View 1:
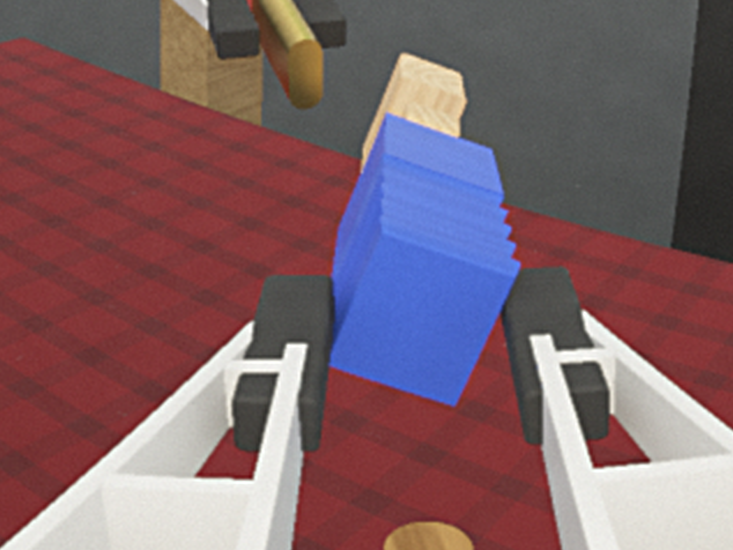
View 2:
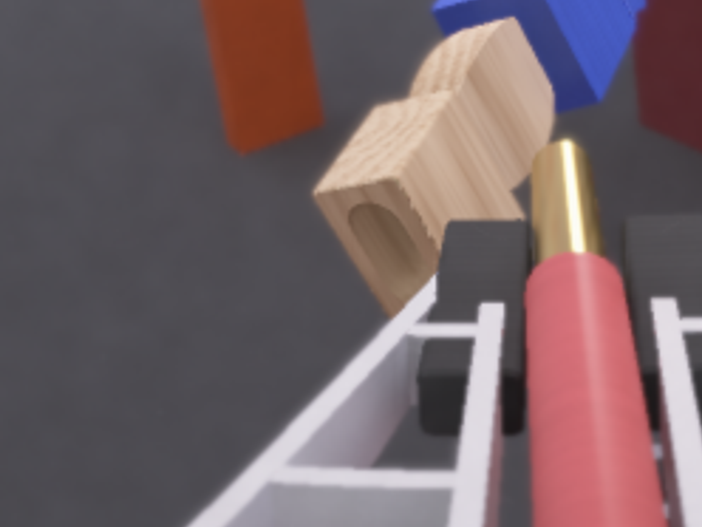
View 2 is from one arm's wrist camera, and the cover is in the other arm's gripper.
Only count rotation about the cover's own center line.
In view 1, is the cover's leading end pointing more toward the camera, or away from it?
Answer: away

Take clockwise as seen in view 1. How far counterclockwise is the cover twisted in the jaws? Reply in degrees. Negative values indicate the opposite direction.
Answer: -22.9

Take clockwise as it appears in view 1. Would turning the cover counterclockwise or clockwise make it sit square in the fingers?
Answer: counterclockwise

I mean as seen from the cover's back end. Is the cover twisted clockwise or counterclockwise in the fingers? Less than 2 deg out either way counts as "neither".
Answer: clockwise
